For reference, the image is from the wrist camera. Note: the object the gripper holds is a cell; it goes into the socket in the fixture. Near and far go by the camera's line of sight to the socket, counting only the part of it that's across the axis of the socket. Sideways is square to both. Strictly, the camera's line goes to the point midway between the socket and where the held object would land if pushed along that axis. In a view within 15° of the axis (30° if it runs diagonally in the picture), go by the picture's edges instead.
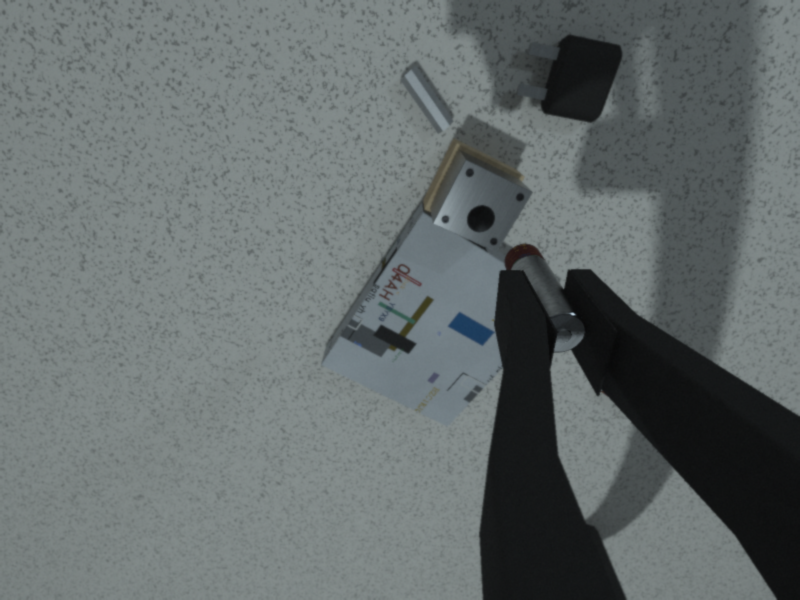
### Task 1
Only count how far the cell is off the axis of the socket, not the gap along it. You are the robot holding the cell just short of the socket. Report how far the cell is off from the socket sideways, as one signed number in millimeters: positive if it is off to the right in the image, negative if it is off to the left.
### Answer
+7 mm
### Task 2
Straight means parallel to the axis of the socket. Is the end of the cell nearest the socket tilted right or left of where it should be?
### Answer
right
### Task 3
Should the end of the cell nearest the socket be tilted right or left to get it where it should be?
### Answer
left
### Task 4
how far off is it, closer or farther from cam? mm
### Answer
closer, 9 mm
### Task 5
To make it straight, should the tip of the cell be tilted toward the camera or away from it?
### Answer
The tip should be tilted 2° away from the camera.
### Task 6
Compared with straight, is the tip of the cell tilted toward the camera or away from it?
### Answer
The tip is tilted 2° toward the camera.
